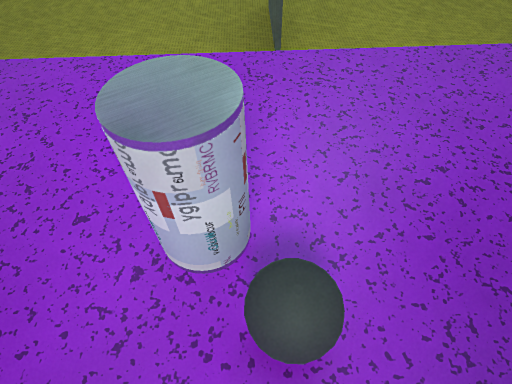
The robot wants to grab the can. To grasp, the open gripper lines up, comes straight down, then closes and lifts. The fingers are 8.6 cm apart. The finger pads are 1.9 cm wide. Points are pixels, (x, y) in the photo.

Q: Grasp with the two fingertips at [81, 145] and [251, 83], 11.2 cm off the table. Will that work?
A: Yes
